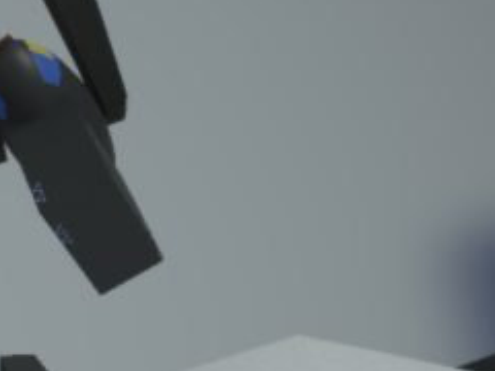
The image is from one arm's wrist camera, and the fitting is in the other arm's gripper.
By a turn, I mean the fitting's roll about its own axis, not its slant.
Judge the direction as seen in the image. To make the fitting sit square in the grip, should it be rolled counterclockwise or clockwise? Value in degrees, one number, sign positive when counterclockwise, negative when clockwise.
-16
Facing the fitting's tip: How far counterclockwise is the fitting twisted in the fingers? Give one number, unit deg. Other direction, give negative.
+16
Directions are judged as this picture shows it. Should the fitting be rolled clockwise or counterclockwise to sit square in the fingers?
Clockwise
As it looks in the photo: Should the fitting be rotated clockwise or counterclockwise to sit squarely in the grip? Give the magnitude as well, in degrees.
16 deg clockwise
